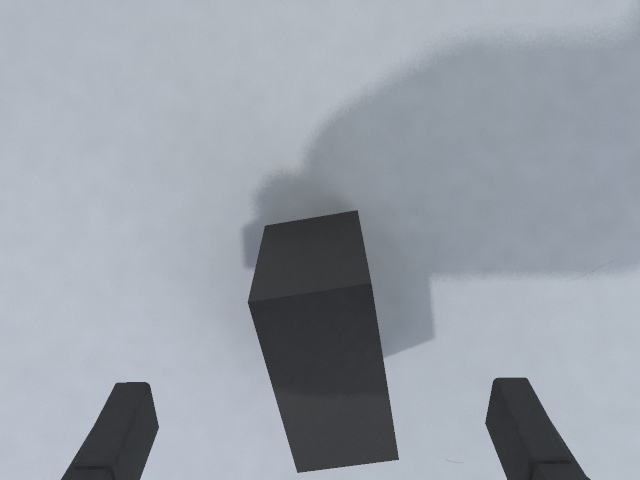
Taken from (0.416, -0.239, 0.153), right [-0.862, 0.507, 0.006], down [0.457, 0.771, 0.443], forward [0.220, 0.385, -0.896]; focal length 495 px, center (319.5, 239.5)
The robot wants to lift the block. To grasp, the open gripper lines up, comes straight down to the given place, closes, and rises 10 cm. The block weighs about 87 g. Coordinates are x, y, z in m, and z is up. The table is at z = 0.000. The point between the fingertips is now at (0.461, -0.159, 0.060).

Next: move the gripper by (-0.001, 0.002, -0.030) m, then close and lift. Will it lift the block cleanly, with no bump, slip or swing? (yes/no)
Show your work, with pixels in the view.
Open fingertips: (191, 336) and (464, 333)
Their height above the table: 0.029 m
Way in: clear.
The fingers overlap it by 0.018 m from their tips.
Width at the pads: 0.034 m
Once gripped, the pads press on it about 10° from head-on.
Weight: about 87 g
Center of mass: (328, 336), 0.005 m horizontally from the middle of where it's gripped
The pads can hold that.
Answer: yes

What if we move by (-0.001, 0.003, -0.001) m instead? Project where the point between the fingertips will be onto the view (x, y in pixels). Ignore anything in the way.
(331, 405)

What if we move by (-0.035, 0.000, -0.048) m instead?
(412, 252)
